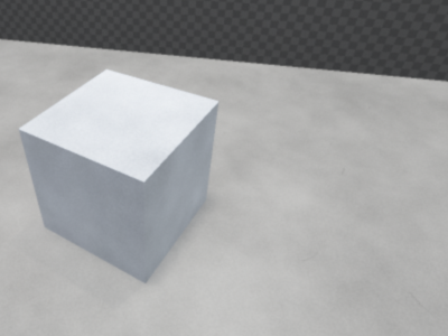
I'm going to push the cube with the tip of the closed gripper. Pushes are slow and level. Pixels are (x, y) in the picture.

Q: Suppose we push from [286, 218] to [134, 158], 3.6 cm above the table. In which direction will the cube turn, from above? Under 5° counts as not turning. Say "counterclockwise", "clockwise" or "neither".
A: neither
